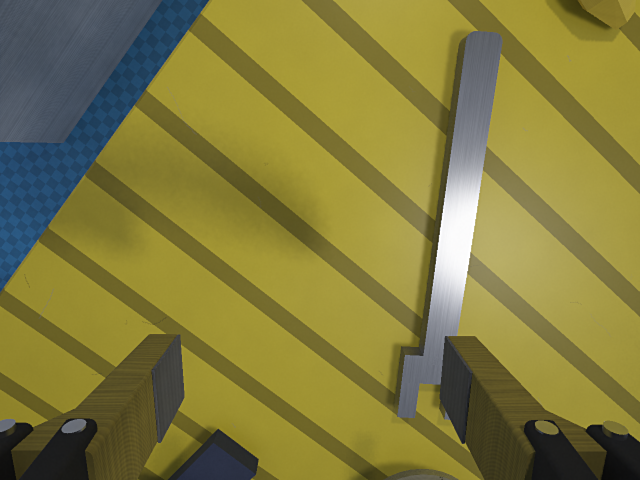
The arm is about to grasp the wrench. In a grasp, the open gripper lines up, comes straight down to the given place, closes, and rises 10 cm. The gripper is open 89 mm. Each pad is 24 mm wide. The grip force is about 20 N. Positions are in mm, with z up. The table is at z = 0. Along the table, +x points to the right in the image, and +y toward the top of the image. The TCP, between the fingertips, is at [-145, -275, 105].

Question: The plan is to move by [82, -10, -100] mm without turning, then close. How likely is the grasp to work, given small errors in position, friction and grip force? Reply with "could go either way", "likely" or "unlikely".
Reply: likely
